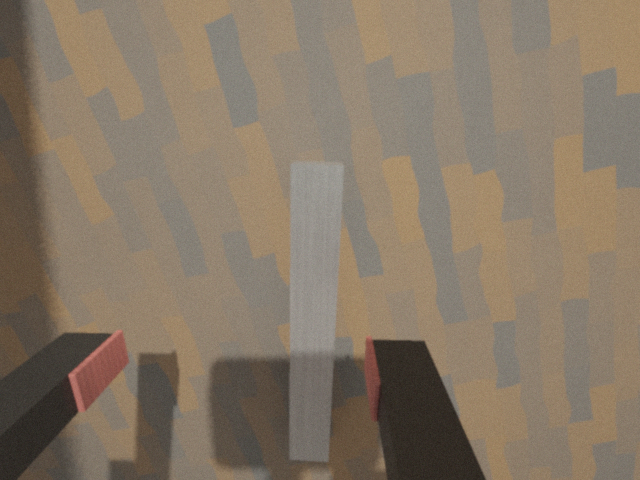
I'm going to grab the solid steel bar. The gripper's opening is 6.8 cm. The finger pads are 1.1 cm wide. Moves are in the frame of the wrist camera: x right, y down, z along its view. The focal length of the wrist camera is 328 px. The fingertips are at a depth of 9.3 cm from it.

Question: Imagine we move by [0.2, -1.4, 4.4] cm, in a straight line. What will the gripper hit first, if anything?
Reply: The table

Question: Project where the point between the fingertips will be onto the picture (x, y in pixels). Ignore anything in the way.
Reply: [272, 280]
